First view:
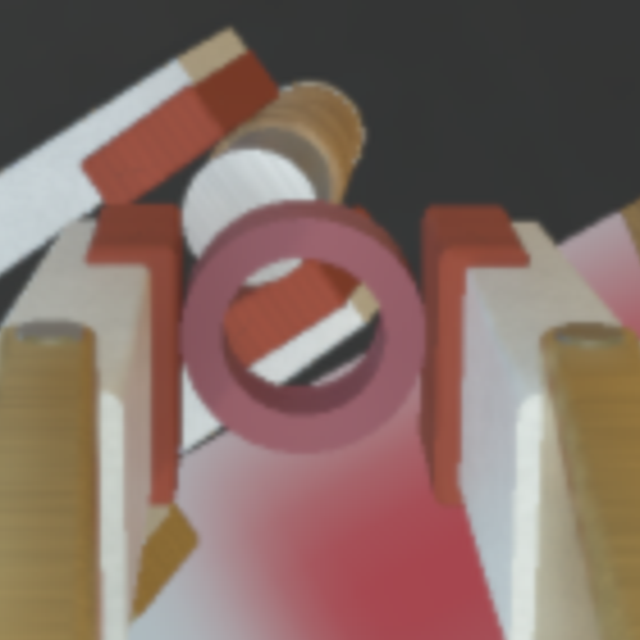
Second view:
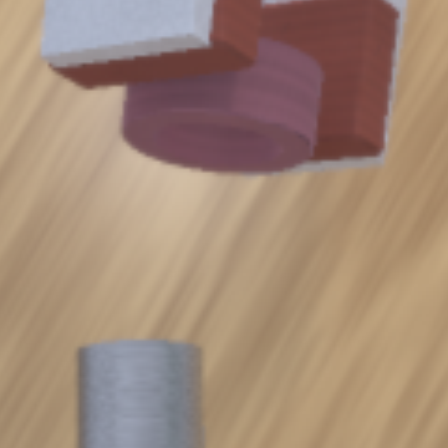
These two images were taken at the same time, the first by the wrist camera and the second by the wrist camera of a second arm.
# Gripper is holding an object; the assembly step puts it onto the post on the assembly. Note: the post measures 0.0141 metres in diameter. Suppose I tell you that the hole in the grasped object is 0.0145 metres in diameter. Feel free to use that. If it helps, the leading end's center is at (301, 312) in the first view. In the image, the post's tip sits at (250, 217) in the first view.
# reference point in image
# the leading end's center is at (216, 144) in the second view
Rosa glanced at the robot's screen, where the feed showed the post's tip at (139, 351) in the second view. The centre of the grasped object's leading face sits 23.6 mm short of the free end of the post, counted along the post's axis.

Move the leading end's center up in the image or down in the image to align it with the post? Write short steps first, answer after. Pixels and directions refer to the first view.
Leading end at (301, 312), post at (250, 217)
Gap along the axis ≈ 23.6 mm
Pushed straight on, it lands at (314, 276)
Its miss has a component of 58.4 px down in the image
Scale that way ≈ 9.5 px/mm
Offset = 58.4 / 9.5 = 6.1 mm
=> up
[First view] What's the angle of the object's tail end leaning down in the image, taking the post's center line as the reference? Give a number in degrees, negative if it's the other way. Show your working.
Leading end at (301, 312)
10 mm back along its center line: (303, 341)
If it were straight, that would be at (294, 330)
The difference has a component of 11.3 px down in the image
At about 11.17 px/mm, that's 11.3 / 11.17 = 1.0 mm
Its tail end leans asin(1.0 / 10) = 6° that way, so its leading end points up in the image
=> 6
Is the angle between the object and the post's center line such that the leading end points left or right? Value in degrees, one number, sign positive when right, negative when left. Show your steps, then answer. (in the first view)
Leading end at (301, 312)
10 mm back along its center line: (303, 341)
If it were straight, that would be at (294, 330)
The difference has a component of 8.9 px right
At about 11.38 px/mm, that's 8.9 / 11.38 = 0.8 mm
Its tail end leans asin(0.8 / 10) = 5° that way, so its leading end points left
=> -5
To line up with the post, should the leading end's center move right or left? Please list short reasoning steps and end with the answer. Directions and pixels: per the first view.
Leading end at (301, 312), post at (250, 217)
Gap along the axis ≈ 23.6 mm
Pushed straight on, it lands at (314, 276)
Its miss has a component of 63.7 px right
Scale that way ≈ 9.63 px/mm
Offset = 63.7 / 9.63 = 6.6 mm
=> left
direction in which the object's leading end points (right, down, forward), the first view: [-0.01, -0.21, 0.98]
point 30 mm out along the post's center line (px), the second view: (137, 83)
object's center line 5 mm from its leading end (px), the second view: (221, 101)
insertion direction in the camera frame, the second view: [0.01, 1.00, -0.05]
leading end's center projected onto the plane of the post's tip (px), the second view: (218, 353)
